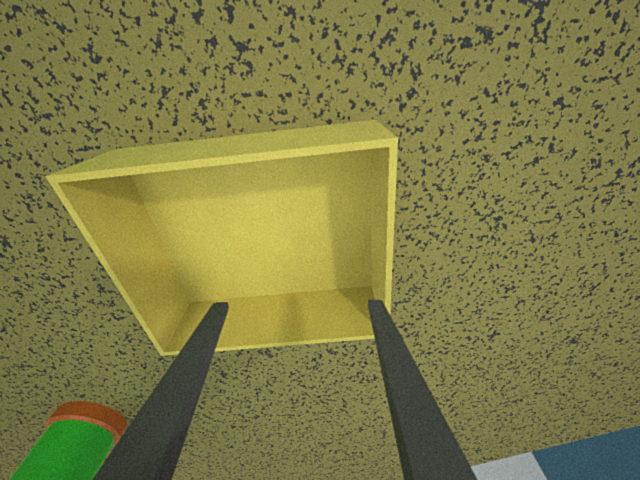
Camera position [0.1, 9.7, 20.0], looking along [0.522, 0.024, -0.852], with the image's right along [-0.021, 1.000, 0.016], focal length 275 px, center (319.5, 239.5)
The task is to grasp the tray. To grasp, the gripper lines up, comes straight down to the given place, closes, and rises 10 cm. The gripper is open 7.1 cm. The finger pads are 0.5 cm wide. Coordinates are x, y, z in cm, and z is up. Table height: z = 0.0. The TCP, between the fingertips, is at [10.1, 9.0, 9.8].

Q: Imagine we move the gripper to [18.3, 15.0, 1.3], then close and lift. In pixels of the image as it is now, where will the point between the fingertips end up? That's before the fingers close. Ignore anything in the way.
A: [369, 302]

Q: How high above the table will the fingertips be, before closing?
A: 1.3 cm

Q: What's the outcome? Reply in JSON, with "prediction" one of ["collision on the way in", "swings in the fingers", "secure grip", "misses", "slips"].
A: {"prediction": "collision on the way in"}

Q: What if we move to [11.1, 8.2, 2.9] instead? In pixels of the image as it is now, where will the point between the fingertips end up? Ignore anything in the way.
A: [292, 246]

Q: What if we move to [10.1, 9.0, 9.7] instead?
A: [298, 301]
